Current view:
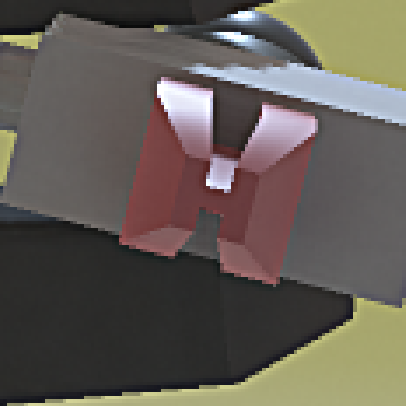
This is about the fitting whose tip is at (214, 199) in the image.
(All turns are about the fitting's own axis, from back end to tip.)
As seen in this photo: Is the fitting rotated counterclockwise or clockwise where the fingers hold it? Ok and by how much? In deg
19° clockwise
